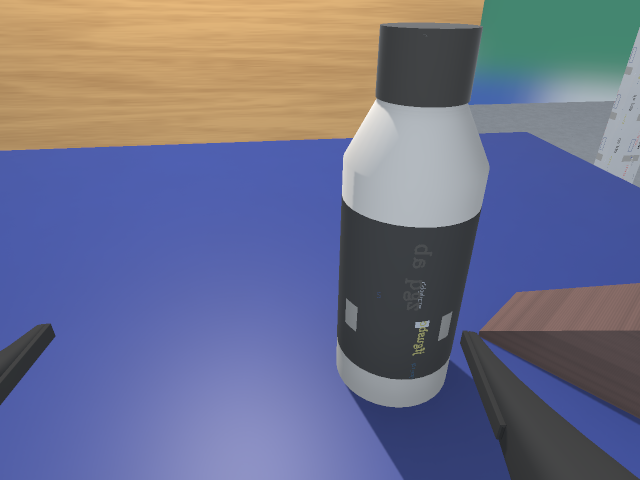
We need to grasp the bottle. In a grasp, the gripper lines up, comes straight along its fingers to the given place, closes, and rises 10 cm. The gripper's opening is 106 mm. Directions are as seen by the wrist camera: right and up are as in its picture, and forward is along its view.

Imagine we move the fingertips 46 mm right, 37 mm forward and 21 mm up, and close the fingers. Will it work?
Yes
